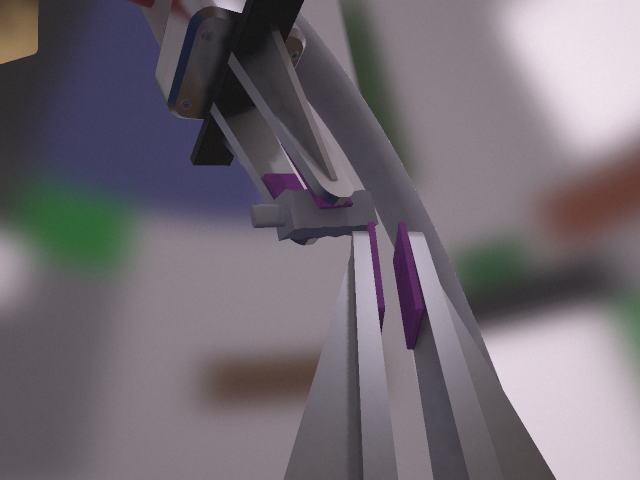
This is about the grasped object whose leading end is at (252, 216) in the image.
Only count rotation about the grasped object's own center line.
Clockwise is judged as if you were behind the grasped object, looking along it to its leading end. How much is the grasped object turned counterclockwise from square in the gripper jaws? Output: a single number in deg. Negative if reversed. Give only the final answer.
18.3
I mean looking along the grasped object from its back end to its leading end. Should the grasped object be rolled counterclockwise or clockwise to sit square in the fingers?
clockwise
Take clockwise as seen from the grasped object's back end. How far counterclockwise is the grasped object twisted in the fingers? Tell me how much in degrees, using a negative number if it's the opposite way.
18.3
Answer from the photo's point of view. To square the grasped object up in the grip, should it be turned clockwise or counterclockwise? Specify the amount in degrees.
18.3 degrees counterclockwise
